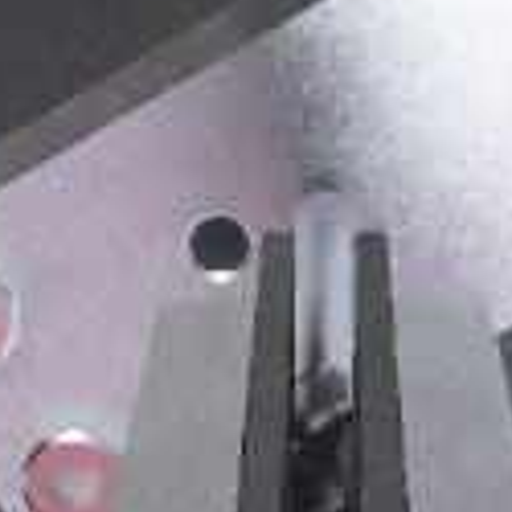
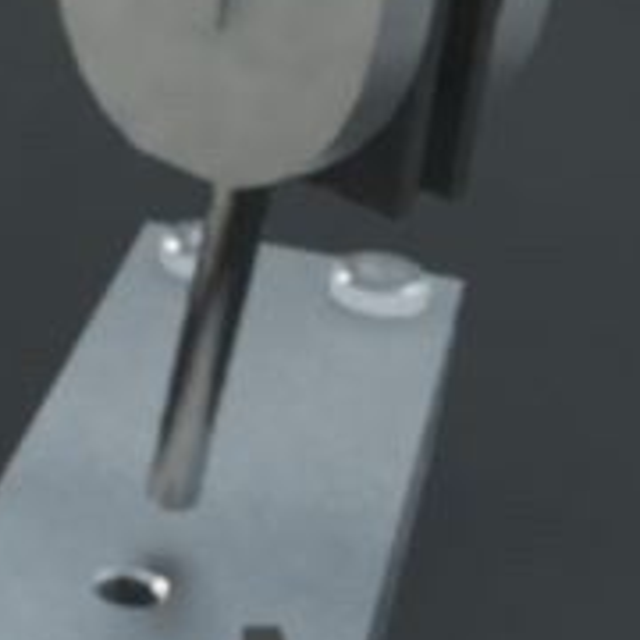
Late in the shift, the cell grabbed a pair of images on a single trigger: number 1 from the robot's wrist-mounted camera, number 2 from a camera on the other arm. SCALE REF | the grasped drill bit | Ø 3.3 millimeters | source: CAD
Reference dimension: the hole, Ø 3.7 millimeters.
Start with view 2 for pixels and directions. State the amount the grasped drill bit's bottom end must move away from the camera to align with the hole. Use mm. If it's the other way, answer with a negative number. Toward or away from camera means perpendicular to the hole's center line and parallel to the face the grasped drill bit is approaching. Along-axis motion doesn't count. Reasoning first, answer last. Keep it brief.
View 2: leading end at (171, 499), hole at (128, 587)
View 1: leading end at (324, 213), hole at (218, 247)
Let g be the gap along the axis, d the offset away from view 2's camera, and s the offset to the right in view 2
s ≈ 1.7 mm
In view 2 it looks 5.4 mm out along the axis: 0.86 g + 0.51 d = 5.4
In view 1 it looks -2.8 mm out along the axis: 0.35 g - 0.69 d + 0.63 s = -2.8
Solving: g = 2.3 mm, d = 6.8 mm
So: -6.8
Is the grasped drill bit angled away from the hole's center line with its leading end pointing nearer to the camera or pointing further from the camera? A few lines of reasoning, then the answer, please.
If it were straight, the grasped drill bit would be seen about 61° from end-on
It's seen about 58° from end-on
Its back end leans 61 - 58 = 3° nearer to the camera, so its leading end points further from the camera
So: Further
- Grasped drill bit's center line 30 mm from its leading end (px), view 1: (322, 485)
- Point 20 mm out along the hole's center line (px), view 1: (199, 380)
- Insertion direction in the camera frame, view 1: [0.01, -0.25, 0.97]
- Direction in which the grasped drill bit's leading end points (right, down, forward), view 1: [0.01, -0.34, 0.94]
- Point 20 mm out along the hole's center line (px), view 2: (171, 265)
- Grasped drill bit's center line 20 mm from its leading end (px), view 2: (241, 195)
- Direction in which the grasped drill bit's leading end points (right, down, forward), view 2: [-0.15, 0.85, 0.51]
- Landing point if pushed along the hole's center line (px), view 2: (166, 533)
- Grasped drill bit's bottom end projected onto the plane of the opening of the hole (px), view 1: (324, 200)
